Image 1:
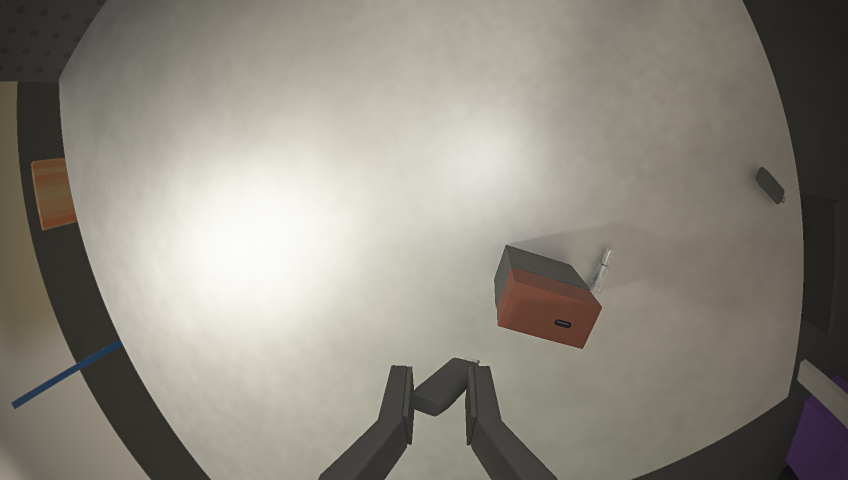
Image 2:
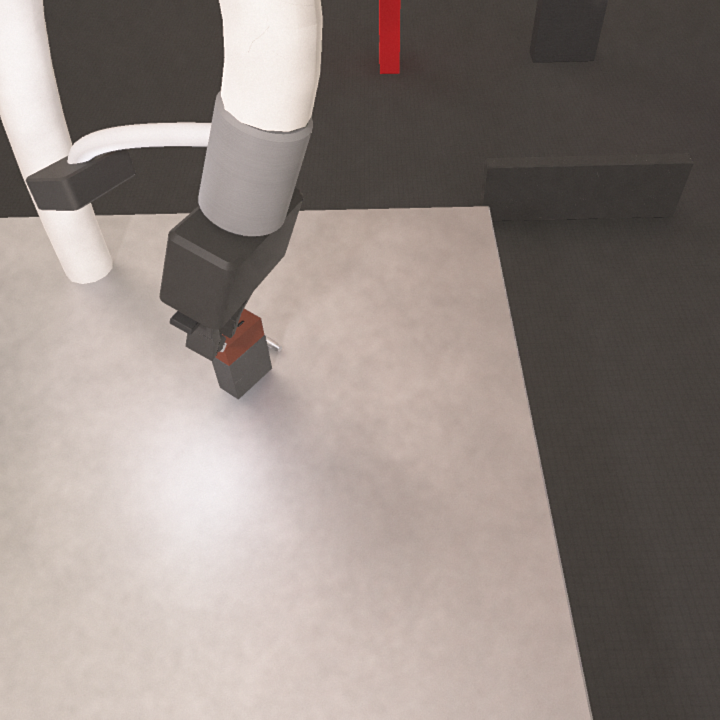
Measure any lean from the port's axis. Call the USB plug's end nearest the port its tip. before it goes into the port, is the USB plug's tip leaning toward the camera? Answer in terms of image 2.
no

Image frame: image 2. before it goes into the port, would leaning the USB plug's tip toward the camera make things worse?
no

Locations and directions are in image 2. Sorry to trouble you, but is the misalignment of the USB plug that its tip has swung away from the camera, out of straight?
Yes

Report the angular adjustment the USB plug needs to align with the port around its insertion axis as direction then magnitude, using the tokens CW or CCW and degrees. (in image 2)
CW 16

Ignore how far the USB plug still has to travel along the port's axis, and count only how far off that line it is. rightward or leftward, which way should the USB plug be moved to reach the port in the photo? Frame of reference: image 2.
rightward

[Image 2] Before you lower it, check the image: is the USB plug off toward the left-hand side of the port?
Yes

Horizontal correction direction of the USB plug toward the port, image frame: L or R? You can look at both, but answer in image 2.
R

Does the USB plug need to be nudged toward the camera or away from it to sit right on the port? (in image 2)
Away from it

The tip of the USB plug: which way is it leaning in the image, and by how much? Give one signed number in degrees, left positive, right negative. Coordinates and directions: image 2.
-17°

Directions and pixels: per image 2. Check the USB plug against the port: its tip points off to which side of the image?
Right

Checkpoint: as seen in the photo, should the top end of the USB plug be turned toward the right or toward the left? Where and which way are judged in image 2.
right
